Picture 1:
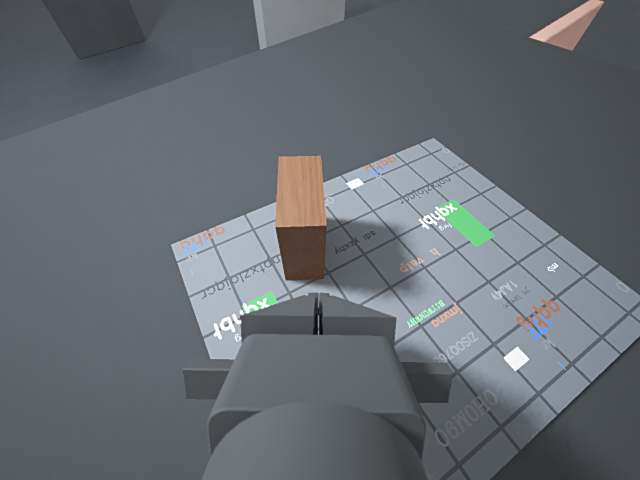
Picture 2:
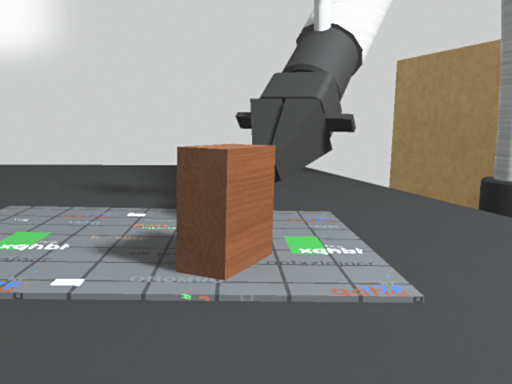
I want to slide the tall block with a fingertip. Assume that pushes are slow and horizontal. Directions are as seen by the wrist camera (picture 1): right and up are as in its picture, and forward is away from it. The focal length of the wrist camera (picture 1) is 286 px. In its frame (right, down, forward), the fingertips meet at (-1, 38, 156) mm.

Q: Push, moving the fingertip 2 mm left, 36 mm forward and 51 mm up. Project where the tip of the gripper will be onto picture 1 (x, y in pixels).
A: (316, 220)

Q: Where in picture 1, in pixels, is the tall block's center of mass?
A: (302, 220)

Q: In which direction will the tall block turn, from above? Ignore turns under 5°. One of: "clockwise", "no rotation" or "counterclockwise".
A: counterclockwise
